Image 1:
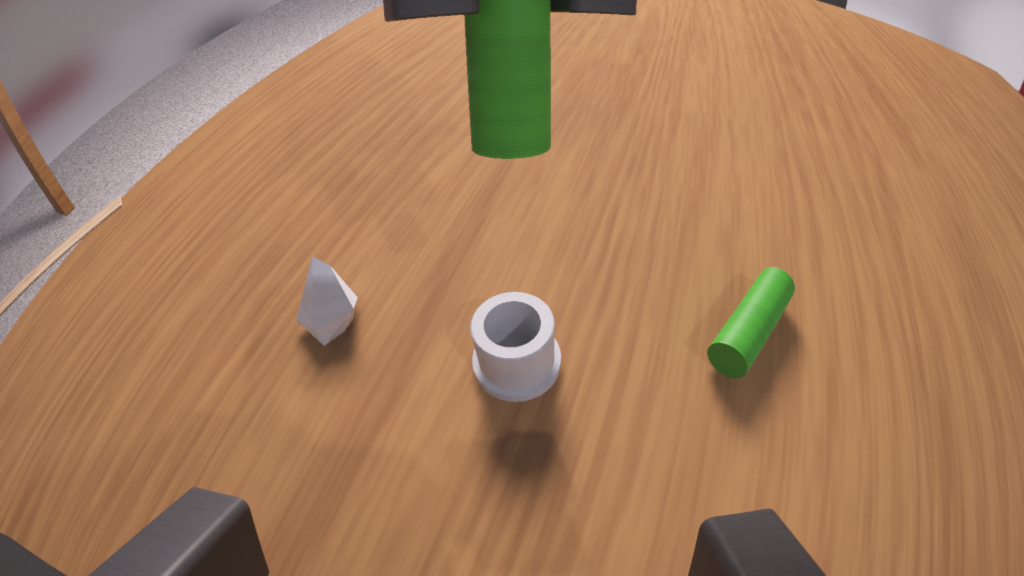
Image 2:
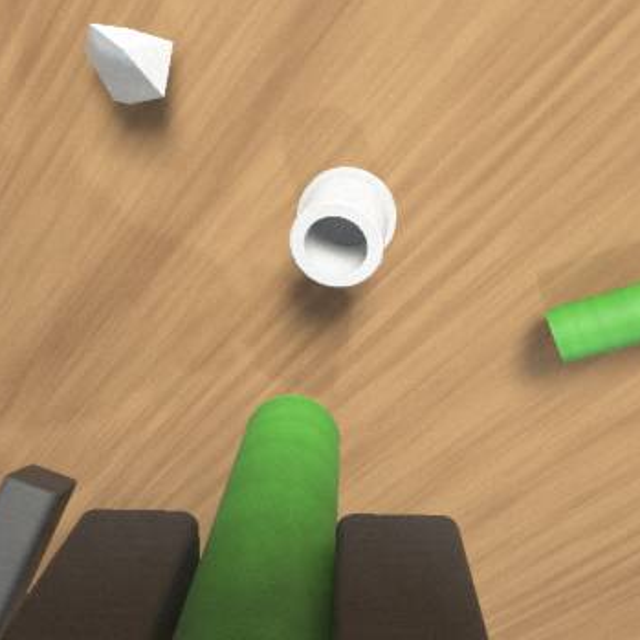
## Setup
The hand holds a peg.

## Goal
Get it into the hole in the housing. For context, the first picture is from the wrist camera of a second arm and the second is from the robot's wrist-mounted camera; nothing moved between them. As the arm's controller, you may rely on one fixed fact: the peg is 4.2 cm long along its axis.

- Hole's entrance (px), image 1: (512, 323)
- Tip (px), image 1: (511, 146)
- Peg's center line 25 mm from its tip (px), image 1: (507, 14)
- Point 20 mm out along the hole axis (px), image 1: (506, 276)
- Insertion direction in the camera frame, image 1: [0.08, 0.65, 0.76]
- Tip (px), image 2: (292, 440)
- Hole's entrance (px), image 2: (335, 246)
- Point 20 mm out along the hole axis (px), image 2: (320, 285)
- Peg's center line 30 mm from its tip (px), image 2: (261, 605)
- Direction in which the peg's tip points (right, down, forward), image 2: [0.03, -0.13, 0.99]
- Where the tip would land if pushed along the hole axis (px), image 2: (347, 262)
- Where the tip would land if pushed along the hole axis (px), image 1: (527, 331)

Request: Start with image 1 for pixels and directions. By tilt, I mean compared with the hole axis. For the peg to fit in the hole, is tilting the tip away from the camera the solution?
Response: Yes

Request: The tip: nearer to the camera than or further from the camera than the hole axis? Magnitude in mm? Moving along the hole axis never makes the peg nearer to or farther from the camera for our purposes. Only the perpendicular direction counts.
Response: Nearer, 3.5 mm

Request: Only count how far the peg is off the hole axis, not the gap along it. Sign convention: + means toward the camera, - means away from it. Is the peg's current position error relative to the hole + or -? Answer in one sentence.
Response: The error is +.

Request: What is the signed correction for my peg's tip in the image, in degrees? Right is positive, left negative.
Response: 4°

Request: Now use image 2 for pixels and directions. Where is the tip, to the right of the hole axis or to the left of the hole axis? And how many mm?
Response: Right, 4.2 mm
